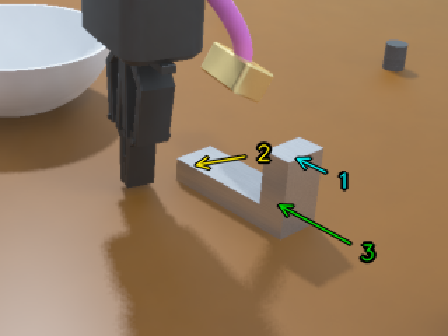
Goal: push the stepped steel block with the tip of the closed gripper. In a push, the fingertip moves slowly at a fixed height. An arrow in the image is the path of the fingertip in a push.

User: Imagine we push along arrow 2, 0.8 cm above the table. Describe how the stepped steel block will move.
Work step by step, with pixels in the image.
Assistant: The push goes from [245, 156] to [197, 164].
In the image, it goes mostly left.
The center of mass is at [256, 185]. Projected to the push's height, it's at [255, 198].
The push's line passes above the center of mass.
Pushing left, above the center of mass, turns it counterclockwise.
Answer: It slides, and turns counterclockwise by about 20° (seen from above).
